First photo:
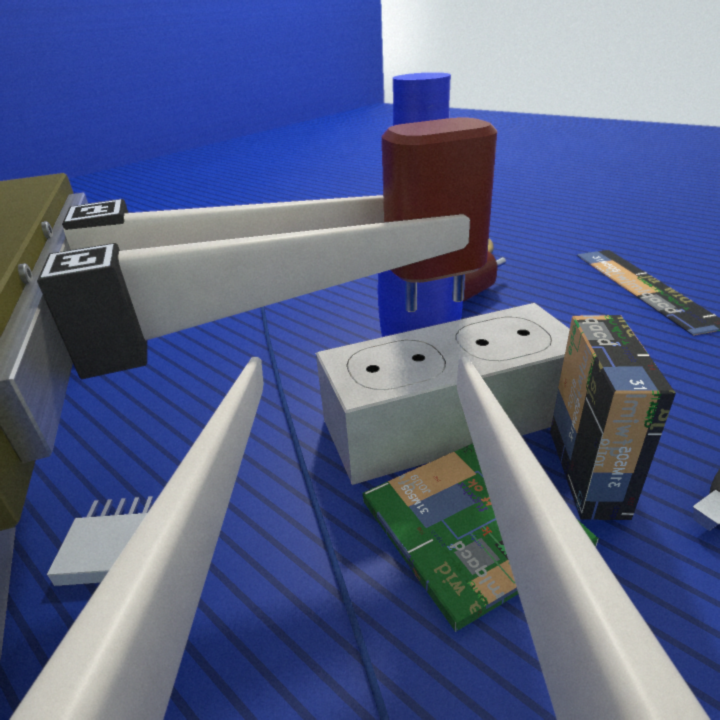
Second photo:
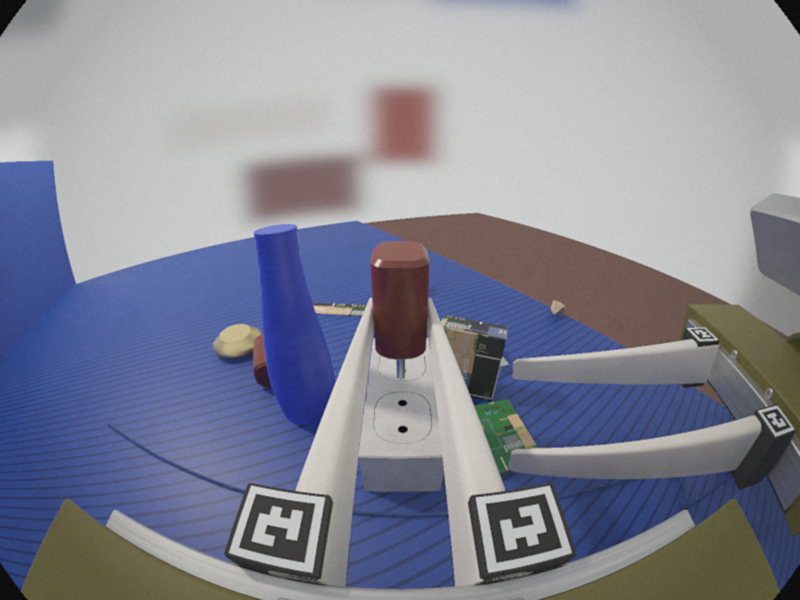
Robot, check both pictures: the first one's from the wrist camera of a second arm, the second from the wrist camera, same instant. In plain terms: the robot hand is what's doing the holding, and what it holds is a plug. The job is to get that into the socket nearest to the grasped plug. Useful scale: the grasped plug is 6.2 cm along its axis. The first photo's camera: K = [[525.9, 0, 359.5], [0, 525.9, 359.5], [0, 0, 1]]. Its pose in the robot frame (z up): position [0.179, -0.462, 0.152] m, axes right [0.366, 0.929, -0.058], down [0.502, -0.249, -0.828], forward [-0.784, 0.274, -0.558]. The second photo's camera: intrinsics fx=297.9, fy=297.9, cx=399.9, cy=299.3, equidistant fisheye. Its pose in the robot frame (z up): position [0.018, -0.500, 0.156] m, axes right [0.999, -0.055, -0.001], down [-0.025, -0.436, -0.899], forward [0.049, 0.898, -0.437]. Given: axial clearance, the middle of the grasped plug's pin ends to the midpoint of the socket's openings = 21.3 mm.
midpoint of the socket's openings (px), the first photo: [395, 363]
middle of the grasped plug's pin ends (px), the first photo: [434, 305]
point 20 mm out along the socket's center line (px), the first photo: [394, 318]
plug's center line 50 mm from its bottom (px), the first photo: [438, 166]
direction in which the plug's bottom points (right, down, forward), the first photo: [0.06, 0.83, 0.55]
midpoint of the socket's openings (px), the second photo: [402, 415]
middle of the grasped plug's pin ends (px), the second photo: [400, 365]
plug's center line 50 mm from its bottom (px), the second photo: [400, 276]
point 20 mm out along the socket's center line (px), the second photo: [402, 388]
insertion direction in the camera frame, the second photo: [0.00, 0.90, 0.44]
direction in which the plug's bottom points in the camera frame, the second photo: [0.01, 0.90, 0.43]
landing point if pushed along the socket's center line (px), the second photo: [400, 394]
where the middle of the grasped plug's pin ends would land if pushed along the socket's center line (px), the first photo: [433, 352]
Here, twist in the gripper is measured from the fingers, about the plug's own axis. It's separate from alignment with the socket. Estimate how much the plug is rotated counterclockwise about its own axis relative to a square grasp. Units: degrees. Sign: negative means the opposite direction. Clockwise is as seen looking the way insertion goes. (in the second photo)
0
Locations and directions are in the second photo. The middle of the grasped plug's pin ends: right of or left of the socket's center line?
left
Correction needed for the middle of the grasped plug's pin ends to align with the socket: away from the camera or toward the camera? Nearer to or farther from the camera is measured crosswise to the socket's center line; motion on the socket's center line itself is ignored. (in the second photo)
toward
